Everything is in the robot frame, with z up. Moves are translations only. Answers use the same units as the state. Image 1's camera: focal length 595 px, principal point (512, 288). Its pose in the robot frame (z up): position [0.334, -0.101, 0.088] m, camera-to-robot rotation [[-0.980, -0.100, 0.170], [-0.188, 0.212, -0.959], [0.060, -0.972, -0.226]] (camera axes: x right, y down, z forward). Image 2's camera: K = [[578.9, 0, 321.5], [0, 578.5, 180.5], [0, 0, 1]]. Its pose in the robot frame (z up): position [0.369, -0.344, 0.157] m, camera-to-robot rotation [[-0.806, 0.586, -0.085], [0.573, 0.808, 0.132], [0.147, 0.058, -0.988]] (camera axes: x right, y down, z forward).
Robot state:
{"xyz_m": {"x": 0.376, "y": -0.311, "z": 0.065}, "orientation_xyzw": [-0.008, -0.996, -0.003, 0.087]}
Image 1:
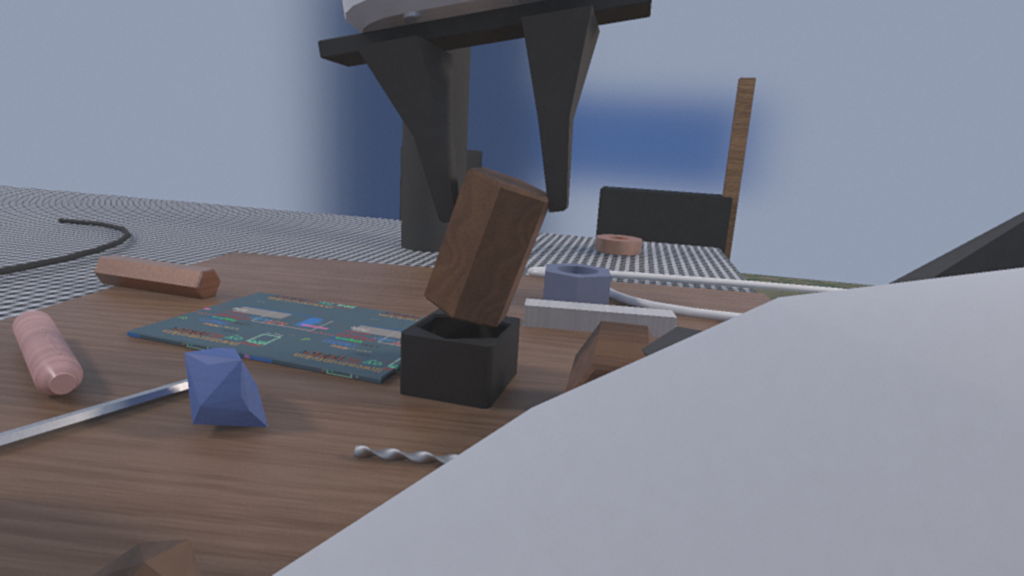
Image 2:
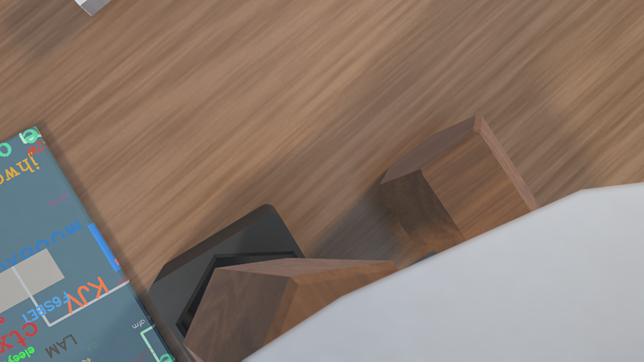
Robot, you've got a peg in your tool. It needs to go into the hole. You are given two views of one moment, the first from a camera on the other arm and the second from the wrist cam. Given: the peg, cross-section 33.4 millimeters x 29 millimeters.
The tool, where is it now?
{"x": 0.376, "y": -0.311, "z": 0.065}

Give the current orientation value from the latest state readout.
[-0.008, -0.996, -0.003, 0.087]
